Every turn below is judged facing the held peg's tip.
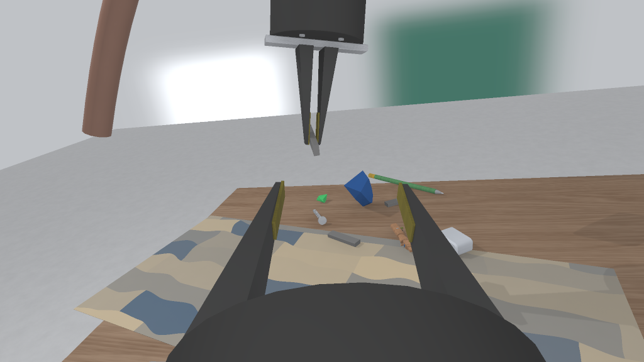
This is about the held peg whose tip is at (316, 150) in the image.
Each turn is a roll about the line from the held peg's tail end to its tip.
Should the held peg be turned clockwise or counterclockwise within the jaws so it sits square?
Clockwise
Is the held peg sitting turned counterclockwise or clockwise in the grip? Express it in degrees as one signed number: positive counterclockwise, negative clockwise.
+12
